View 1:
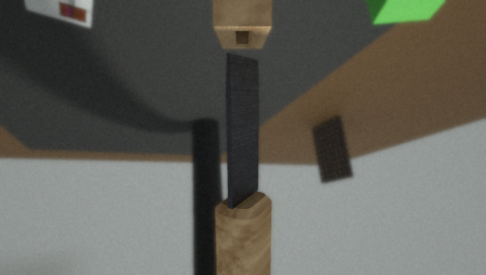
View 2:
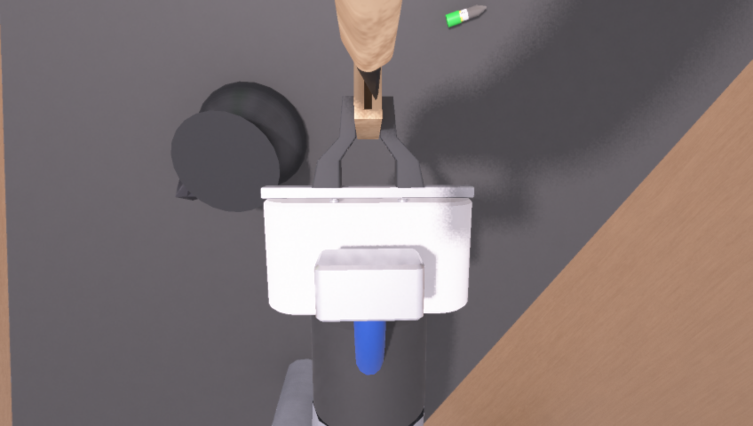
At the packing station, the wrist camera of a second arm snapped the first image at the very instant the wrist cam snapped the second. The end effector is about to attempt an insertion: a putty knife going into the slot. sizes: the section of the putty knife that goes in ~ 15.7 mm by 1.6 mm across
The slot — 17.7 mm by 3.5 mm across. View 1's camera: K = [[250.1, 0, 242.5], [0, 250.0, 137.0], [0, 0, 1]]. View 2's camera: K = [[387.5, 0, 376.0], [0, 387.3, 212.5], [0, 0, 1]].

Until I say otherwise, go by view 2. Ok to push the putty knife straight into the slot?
No. Roll the putty knife 30 degrees clockwise, as seen from its rear end. Shift the putty knife 0.7 mm closer to the camera. Then push it straight in.
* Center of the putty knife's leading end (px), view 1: (243, 56)
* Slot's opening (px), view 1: (242, 39)
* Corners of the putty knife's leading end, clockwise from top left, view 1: (226, 53), (229, 52), (258, 60), (255, 60)
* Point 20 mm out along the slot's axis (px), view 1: (242, 115)
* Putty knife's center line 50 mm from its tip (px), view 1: (244, 228)
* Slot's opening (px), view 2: (367, 88)
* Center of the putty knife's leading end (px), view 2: (367, 83)
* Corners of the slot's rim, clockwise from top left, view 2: (363, 68), (371, 68), (372, 108), (364, 108)
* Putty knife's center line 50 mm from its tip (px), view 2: (366, 32)
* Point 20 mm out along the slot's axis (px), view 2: (368, 73)
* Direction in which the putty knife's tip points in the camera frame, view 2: [-0.02, -0.02, 1.00]
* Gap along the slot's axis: 4.3 mm
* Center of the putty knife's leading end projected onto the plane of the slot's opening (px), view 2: (367, 86)
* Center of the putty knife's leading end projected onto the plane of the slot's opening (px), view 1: (243, 40)
